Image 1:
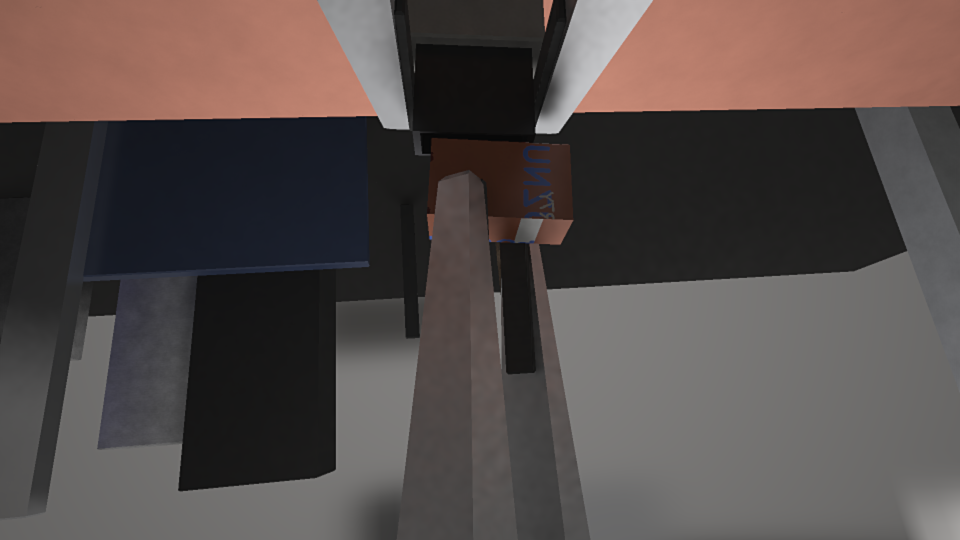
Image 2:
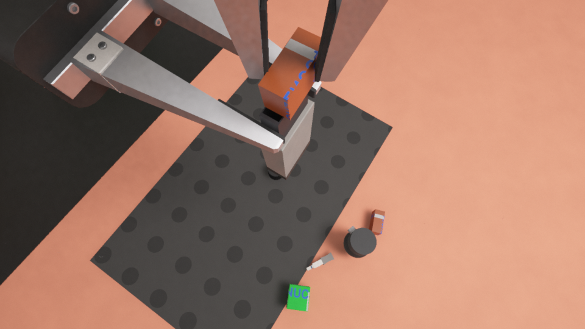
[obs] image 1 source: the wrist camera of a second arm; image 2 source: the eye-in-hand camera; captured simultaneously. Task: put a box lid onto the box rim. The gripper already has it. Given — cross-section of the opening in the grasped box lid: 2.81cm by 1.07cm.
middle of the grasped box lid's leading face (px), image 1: x=498, y=157
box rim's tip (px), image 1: x=473, y=145
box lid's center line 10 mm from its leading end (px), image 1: x=498, y=195
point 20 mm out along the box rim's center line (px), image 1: x=473, y=225
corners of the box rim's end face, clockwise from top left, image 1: x=412, y=131, x=535, y=134, x=528, y=158, x=415, y=155
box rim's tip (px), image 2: x=284, y=96
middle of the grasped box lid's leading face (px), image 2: x=295, y=86
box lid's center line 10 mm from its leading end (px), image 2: x=294, y=74
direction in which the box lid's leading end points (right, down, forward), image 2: [0.05, 0.27, 0.96]
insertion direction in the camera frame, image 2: [0.01, 0.28, 0.96]
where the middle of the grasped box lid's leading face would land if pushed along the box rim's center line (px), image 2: x=295, y=88
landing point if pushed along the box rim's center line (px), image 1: x=498, y=150
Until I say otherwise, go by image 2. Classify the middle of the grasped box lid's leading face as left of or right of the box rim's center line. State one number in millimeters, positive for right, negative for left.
4.9
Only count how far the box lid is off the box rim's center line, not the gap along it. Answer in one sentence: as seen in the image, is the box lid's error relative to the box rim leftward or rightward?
Its error is rightward.
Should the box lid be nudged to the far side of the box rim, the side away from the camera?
No
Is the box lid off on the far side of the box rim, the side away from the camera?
Yes
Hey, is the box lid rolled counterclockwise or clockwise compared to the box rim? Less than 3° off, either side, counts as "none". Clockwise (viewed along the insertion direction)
none
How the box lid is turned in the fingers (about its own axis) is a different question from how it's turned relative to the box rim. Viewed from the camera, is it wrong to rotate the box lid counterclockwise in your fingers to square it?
No
